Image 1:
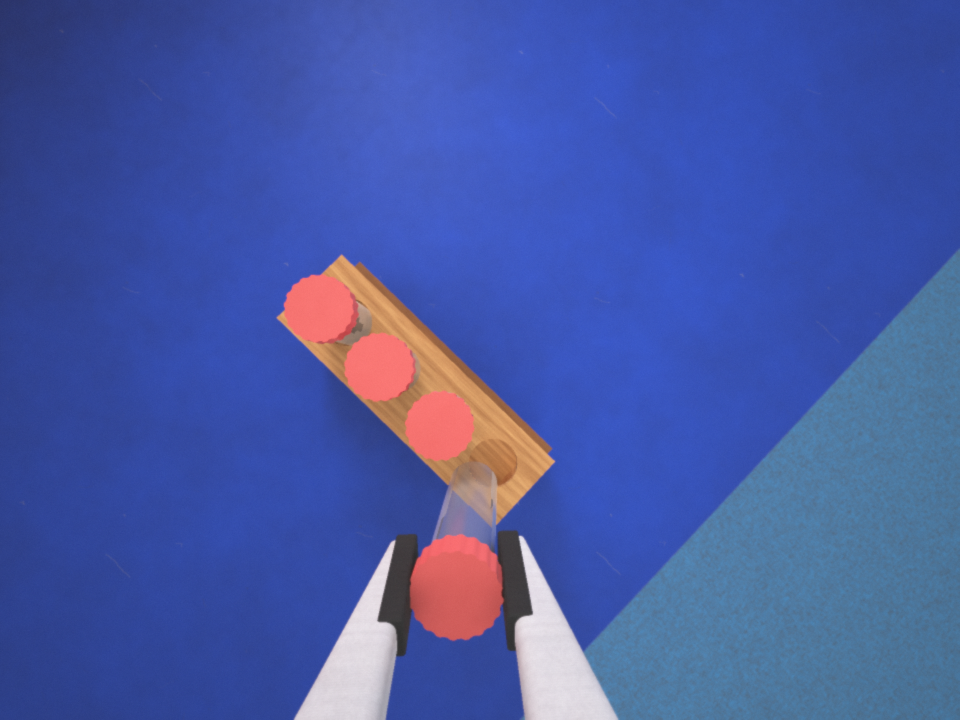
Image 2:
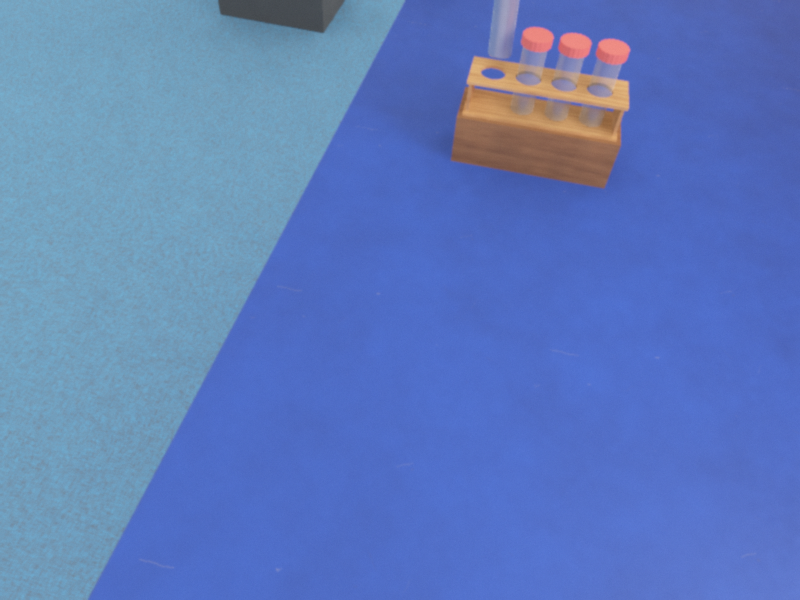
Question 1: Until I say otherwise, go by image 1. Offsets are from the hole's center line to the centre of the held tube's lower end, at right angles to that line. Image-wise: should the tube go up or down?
Up
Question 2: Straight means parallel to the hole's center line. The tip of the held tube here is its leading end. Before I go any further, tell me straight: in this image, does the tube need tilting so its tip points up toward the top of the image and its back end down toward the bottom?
No
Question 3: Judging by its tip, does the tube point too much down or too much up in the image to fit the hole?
up
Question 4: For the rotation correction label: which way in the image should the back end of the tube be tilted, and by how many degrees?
Right, 5°
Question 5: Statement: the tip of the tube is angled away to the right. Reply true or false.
true
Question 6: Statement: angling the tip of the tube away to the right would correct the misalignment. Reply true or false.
false
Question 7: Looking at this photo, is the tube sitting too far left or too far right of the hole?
It's sitting too far left.
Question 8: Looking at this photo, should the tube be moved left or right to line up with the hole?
It should be moved right.
